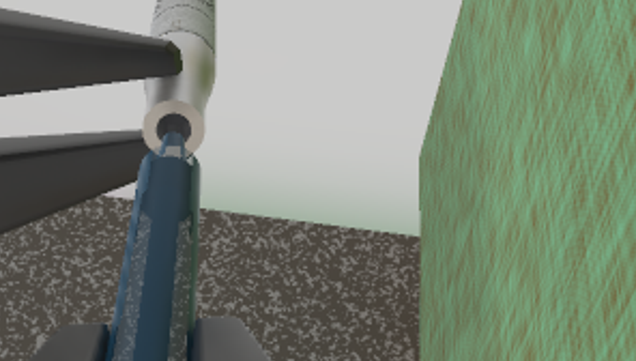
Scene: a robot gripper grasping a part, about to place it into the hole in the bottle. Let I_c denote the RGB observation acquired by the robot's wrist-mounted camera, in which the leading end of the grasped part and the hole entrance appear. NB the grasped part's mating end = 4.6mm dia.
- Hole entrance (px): x=173, y=129
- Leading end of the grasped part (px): x=173, y=142
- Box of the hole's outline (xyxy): [156, 113, 191, 146]
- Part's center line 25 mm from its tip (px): x=167, y=200
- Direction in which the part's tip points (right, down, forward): [-0.02, -0.34, 0.94]
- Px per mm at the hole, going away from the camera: 5.5
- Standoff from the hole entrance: 12 mm
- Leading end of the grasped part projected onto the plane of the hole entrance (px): x=175, y=118
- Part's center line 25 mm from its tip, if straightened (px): x=167, y=202

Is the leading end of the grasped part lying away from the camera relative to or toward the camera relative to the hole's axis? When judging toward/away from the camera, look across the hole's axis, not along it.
Toward

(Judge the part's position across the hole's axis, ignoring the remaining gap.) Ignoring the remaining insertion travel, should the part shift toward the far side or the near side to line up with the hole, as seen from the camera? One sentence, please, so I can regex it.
It should shift toward the far side.
